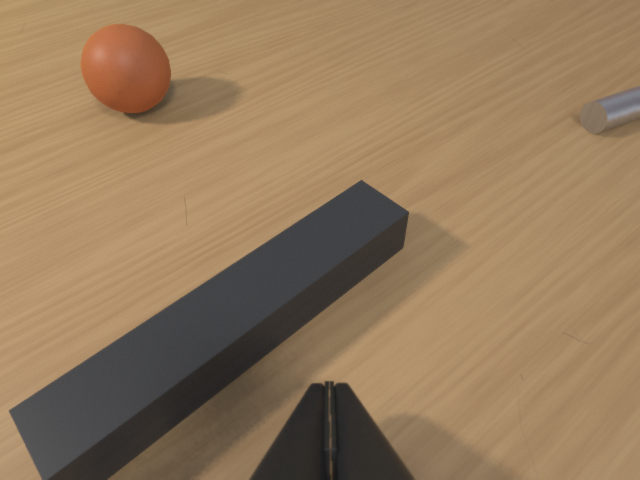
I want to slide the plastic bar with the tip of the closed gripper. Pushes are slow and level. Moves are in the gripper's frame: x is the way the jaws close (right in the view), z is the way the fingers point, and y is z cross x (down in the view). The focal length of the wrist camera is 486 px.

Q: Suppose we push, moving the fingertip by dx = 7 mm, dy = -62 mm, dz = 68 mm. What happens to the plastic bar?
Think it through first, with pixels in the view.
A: The push goes from (329, 401) to (341, 195).
In the view, it goes mostly up.
The center of mass is at (243, 313). Projected to the push's height, it's at (241, 306).
The push's line passes right of the center of mass.
Pushing up, right of the center of mass, turns it counterclockwise.
Answer: It slides, and turns counterclockwise by about 20° (seen from above).
